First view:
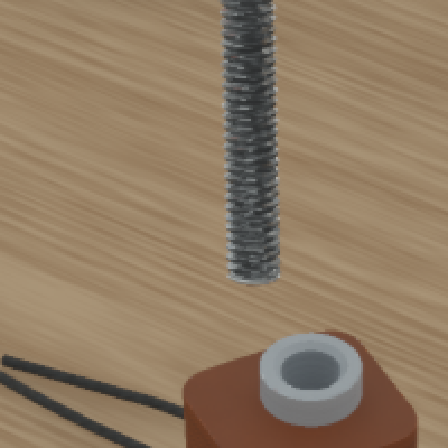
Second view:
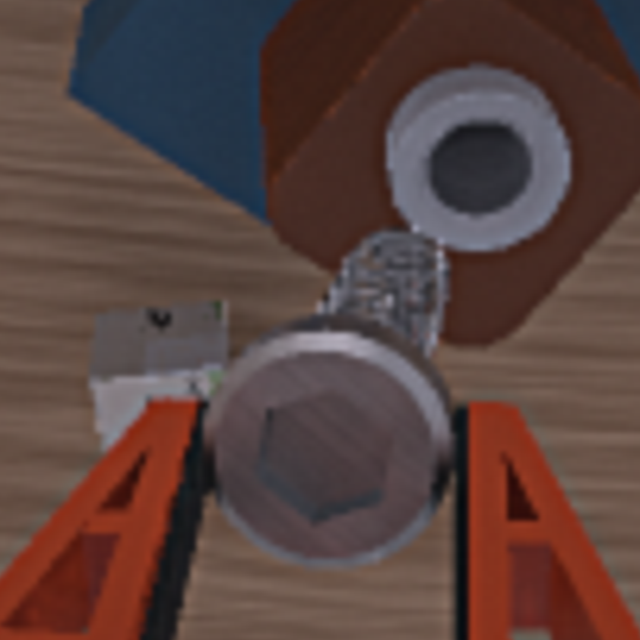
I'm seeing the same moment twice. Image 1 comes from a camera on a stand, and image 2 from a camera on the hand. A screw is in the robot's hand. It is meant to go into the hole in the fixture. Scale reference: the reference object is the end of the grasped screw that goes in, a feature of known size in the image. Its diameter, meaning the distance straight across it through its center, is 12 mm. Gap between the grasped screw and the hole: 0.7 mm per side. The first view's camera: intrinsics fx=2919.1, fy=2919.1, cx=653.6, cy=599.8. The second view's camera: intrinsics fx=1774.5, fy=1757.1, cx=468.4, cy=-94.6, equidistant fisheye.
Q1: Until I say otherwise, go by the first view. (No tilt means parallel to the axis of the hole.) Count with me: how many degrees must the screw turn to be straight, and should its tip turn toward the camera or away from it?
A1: 22 degrees, away from the camera.

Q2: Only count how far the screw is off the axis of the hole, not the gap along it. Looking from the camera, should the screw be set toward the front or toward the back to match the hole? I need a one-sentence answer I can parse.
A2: It should be set toward the front.

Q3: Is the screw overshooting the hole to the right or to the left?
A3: left
